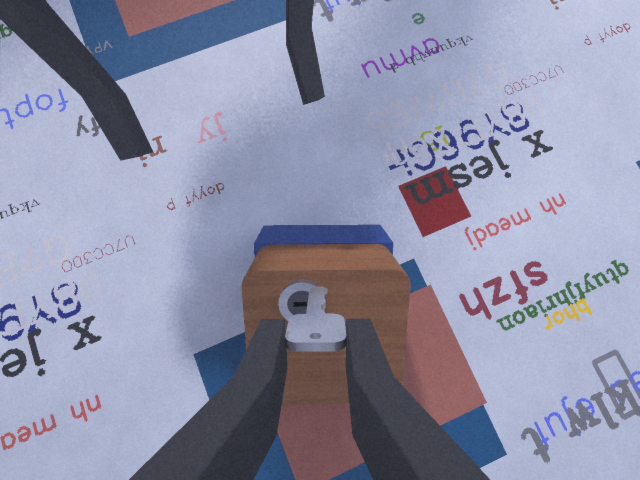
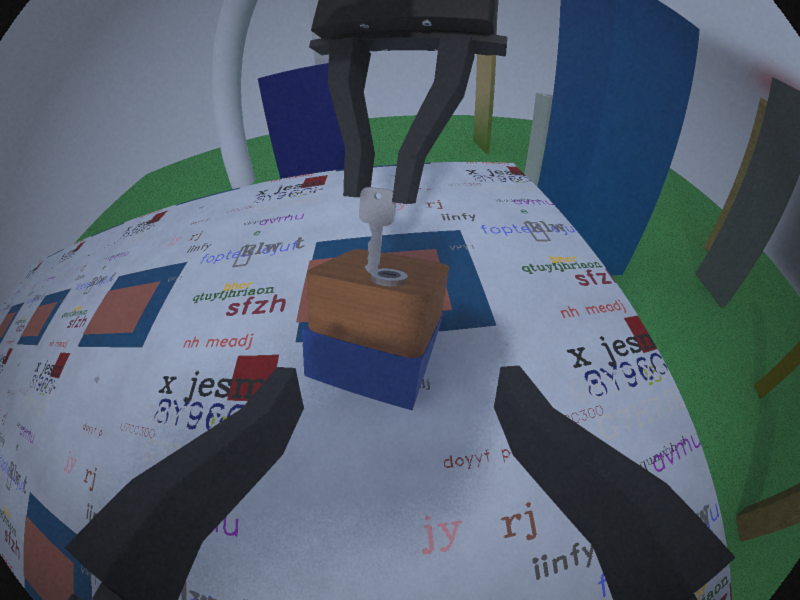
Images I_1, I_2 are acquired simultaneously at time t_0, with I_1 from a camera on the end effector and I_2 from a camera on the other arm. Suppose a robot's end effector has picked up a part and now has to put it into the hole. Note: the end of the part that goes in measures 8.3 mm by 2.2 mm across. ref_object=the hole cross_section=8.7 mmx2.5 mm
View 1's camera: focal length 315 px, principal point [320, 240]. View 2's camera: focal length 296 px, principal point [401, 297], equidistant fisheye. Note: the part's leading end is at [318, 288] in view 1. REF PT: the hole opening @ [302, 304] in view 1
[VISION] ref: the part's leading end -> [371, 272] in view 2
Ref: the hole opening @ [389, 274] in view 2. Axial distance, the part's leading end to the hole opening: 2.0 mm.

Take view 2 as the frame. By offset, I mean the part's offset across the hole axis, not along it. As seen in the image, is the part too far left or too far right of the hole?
Too far left

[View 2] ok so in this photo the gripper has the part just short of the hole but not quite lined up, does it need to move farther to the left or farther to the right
farther to the right

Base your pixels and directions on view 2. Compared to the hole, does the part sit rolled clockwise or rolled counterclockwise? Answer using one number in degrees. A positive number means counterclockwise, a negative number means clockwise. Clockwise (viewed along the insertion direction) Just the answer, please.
1

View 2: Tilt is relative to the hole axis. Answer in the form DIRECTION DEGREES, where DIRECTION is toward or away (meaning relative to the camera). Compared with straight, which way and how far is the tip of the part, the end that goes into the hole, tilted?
away 4

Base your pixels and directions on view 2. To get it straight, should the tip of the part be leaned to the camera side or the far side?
Lean it 4° to the camera side.

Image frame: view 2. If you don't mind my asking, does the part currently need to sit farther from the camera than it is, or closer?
farther
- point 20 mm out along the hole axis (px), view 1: [300, 326]
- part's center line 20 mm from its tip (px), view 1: [317, 306]
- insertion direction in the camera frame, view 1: [-0.02, -0.28, 0.96]
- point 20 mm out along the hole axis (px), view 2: [392, 242]
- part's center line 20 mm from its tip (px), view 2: [374, 239]
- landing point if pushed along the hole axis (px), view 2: [371, 275]
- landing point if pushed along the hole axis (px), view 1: [318, 286]
